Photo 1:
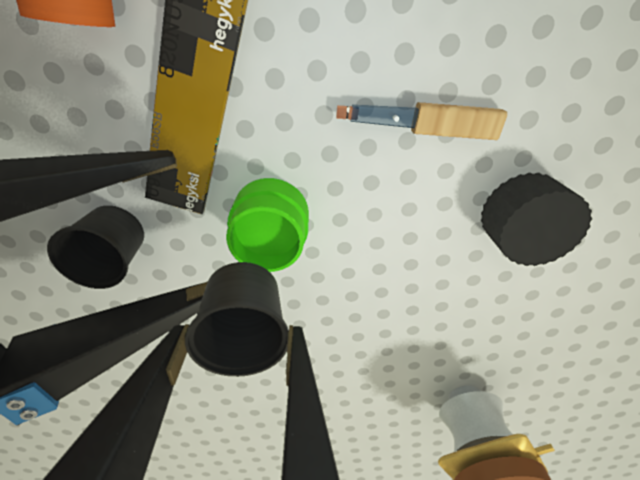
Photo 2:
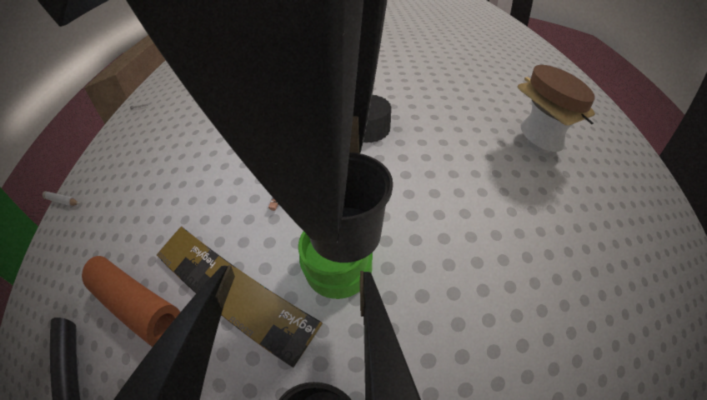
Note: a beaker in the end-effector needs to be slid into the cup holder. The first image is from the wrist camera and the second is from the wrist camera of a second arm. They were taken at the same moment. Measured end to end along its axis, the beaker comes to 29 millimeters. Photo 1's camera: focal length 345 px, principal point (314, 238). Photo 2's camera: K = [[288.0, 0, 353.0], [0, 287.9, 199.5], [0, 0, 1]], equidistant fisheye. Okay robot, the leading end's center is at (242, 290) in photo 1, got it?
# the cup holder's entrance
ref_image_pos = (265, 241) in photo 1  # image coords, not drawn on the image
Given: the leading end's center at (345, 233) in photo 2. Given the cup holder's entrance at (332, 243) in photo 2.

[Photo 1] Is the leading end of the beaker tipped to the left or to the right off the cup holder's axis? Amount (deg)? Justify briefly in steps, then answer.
Leading end at (242, 290)
20 mm back along its center line: (240, 325)
If it were straight, that would be at (233, 325)
The difference has a component of 6.2 px to the right
At about 2.7 px/mm, that's 6.2 / 2.7 = 2.3 mm
Its rear end leans asin(2.3 / 20) = 7° that way, so its leading end points to the left
Final answer: 7 degrees left
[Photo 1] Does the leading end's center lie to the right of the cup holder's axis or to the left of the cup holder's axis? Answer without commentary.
Left
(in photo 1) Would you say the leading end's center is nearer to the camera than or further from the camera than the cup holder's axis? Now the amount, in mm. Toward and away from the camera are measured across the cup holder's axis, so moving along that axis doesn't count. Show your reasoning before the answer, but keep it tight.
Photo 1: leading end at (242, 290), cup holder at (265, 241)
Photo 2: leading end at (345, 233), cup holder at (332, 243)
Let g be the gap along the axis, d the offset away from photo 1's camera, and s the offset to the right in photo 1
s ≈ -4.5 mm
In photo 1 it looks 22.2 mm out along the axis: 0.55 g + 0.83 d + 0.02 s = 22.2
In photo 2 it looks 3.0 mm out along the axis: 0.51 g - 0.53 d + 0.67 s = 3.0
Solving: g = 23.5 mm, d = 11.3 mm
Final answer: 11.3 mm further
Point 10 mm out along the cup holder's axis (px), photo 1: (262, 254)
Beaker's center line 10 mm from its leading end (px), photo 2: (344, 217)
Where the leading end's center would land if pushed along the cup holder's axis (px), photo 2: (348, 258)
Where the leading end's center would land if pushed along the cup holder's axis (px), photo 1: (251, 258)
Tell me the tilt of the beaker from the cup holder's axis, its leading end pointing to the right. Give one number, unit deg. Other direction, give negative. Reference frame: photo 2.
-2
